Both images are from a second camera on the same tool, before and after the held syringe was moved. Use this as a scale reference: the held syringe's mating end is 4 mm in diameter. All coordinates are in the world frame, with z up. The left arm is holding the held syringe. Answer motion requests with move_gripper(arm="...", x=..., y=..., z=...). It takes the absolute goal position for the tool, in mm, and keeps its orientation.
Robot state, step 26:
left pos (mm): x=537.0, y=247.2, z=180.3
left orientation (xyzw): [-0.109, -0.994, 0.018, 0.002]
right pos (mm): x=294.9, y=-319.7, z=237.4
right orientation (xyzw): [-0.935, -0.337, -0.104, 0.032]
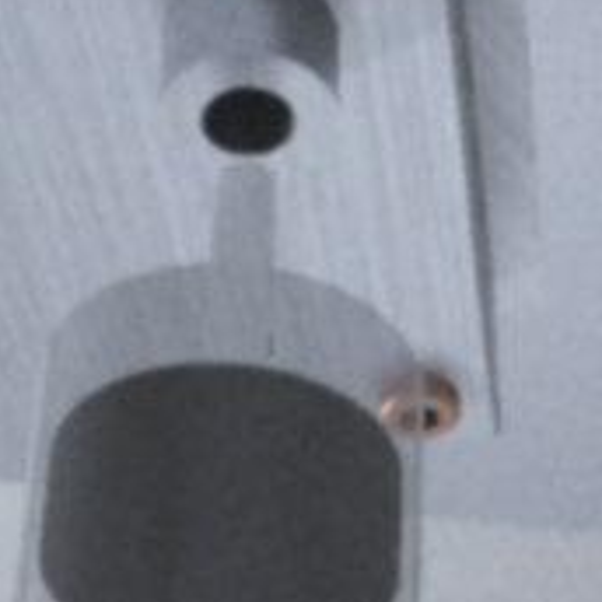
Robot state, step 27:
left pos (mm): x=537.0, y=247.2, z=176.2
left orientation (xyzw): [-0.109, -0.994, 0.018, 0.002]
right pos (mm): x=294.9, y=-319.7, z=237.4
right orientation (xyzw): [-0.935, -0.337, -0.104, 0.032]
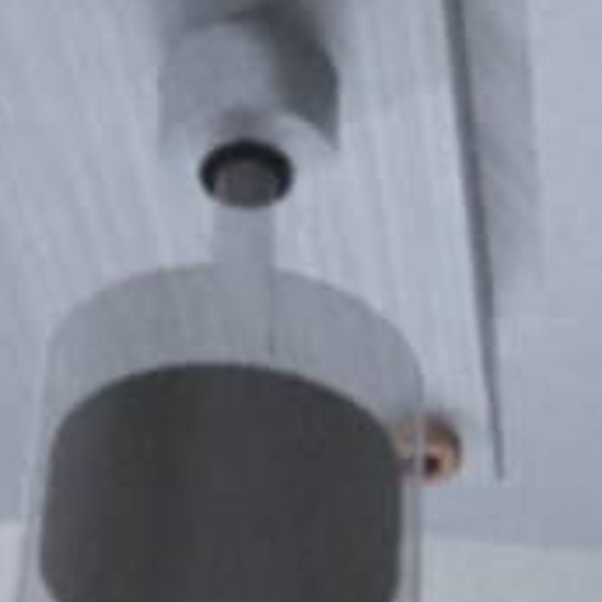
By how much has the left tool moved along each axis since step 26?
x=0.0, y=0.0, z=-4.1
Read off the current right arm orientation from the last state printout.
[-0.935, -0.337, -0.104, 0.032]
